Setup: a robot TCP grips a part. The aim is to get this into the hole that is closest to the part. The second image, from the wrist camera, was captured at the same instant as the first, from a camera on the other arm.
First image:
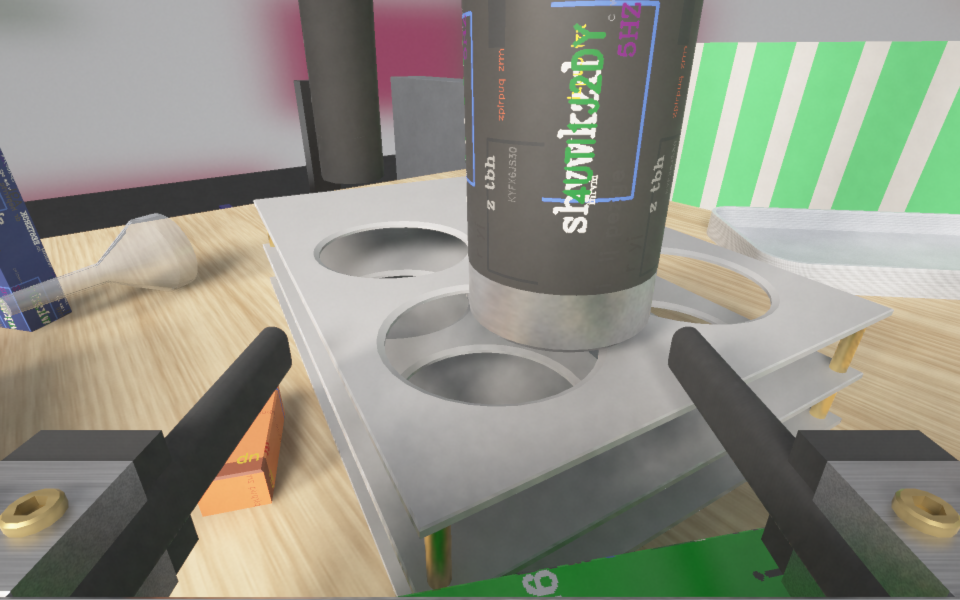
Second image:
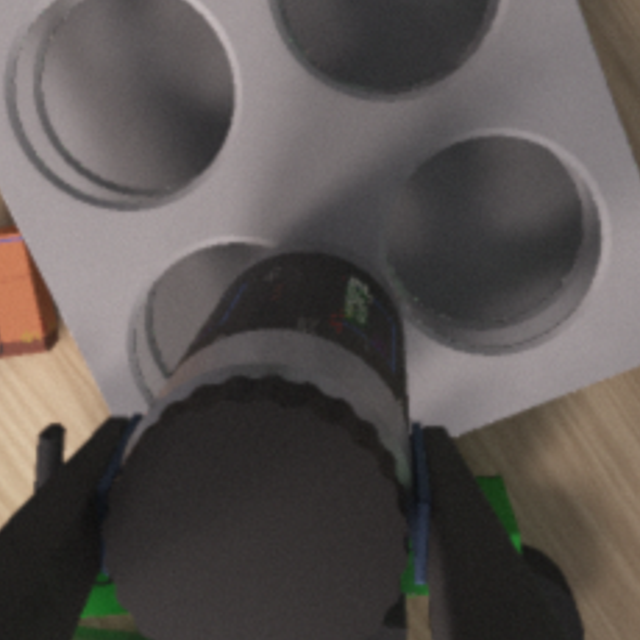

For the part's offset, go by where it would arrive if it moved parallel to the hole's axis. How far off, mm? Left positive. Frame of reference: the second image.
-17.5 mm
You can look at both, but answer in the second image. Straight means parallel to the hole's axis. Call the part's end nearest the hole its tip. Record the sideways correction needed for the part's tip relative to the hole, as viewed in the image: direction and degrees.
Left, 1.7°
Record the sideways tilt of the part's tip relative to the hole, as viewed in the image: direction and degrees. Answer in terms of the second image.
Right, 1.7°
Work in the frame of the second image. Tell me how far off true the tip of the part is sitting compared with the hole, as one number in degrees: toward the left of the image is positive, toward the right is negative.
-1.7°
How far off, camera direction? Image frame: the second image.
10.9 mm too close to the camera.
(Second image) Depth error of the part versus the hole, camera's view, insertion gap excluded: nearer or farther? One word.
nearer
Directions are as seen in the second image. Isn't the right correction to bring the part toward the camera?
No
